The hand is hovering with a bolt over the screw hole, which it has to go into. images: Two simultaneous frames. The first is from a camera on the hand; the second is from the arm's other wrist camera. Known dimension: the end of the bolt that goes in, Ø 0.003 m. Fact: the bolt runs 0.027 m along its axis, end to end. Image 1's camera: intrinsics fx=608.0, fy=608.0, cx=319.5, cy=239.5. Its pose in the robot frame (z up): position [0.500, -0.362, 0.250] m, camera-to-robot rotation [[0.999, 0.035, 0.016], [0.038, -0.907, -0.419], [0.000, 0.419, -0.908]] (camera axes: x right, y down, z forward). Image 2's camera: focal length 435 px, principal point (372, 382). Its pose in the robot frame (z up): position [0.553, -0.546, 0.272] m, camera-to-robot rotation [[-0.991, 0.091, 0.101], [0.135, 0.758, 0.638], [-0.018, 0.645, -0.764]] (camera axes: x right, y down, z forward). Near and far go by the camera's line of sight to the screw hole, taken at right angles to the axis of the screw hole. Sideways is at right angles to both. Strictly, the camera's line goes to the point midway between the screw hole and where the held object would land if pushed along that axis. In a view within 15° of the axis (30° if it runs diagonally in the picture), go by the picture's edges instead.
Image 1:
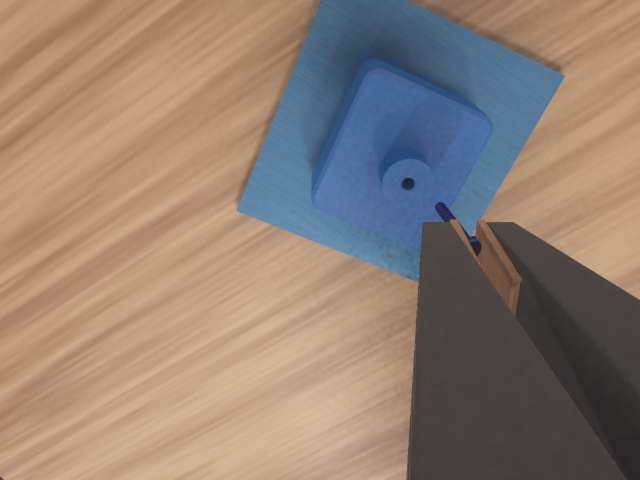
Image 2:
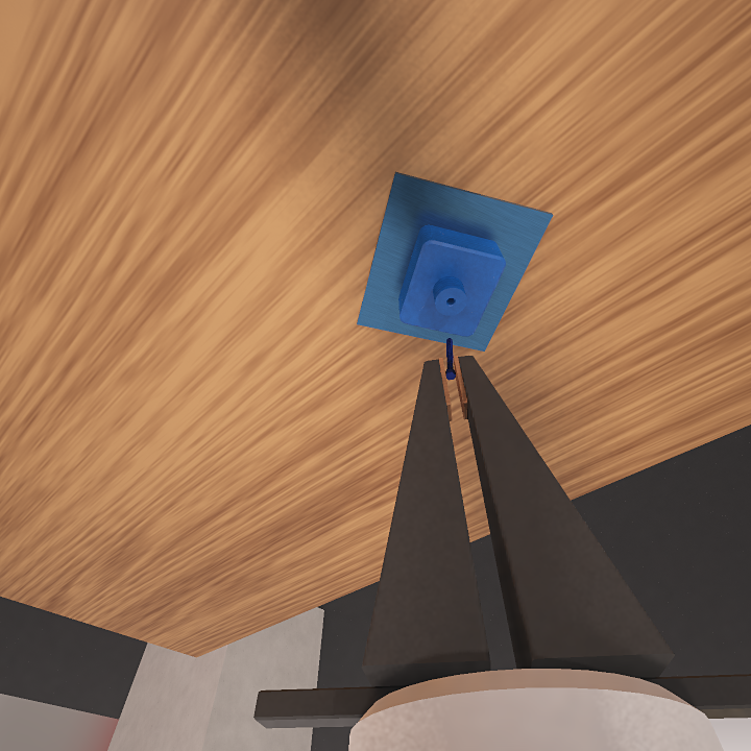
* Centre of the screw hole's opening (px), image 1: (408, 184)
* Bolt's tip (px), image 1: (439, 206)
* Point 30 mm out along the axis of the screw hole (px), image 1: (423, 221)
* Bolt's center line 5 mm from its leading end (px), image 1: (445, 213)
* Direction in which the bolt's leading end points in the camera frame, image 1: [-0.10, -0.41, 0.90]
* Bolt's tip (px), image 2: (449, 340)
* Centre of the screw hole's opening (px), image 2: (451, 302)
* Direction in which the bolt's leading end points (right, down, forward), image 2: [0.11, -0.66, 0.75]
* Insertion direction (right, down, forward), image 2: [0.02, -0.65, 0.76]
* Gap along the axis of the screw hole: 29 mm
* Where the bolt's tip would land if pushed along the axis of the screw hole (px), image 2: (443, 309)
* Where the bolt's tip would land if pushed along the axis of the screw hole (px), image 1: (423, 172)
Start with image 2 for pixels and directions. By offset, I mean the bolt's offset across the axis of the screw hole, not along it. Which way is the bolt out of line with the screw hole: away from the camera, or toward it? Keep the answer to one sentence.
It is out of line away from the camera.
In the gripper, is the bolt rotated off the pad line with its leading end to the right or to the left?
Right
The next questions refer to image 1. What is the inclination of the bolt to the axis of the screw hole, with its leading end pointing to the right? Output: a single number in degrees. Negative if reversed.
-5.1
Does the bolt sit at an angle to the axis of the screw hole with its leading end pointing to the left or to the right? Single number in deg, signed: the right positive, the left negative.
-5.1
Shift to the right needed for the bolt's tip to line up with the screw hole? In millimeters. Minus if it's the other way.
-6
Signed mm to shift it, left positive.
6 mm
